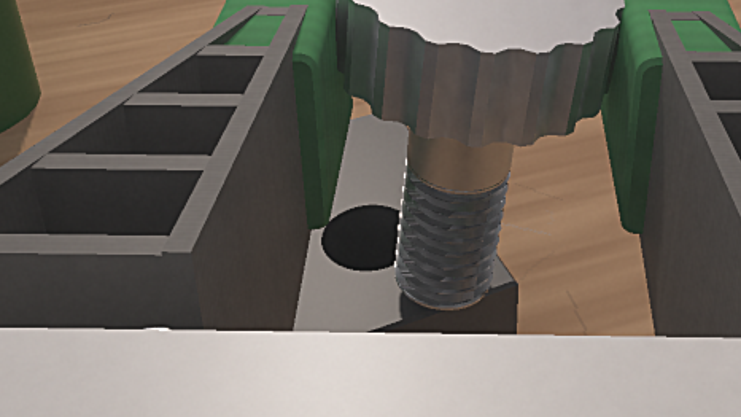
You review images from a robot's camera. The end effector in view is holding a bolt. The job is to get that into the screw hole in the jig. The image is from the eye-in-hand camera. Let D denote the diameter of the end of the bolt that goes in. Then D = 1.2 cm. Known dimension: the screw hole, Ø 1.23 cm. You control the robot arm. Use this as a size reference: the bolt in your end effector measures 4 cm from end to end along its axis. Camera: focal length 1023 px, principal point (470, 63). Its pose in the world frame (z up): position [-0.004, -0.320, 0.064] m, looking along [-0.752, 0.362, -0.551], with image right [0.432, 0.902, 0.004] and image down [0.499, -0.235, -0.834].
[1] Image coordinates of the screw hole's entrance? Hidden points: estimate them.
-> (369, 236)

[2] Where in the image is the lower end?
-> (442, 276)

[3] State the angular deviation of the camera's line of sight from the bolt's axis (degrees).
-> 47

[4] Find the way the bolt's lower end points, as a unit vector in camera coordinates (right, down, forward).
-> [-0.12, 0.84, 0.52]

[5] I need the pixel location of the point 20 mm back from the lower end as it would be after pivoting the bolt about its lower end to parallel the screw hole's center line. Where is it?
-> (440, 144)

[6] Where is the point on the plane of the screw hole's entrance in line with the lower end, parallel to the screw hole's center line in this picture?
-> (442, 287)

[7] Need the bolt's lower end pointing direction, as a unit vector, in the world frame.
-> [-0.02, -0.11, -0.99]

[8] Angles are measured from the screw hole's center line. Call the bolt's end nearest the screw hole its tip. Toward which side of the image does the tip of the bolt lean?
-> Left

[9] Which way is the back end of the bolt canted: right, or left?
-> It's canted right.

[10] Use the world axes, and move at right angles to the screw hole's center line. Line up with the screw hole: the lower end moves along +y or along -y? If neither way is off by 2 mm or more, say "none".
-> -y

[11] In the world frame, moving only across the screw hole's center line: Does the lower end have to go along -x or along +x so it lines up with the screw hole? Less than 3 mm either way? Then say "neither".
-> -x

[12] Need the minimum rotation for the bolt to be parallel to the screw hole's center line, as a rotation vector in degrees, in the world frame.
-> [6, -1, 0]

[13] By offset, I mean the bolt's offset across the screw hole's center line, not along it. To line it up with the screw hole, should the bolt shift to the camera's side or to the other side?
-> the other side

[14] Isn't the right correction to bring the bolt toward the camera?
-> No

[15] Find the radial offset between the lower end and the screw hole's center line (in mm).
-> 13
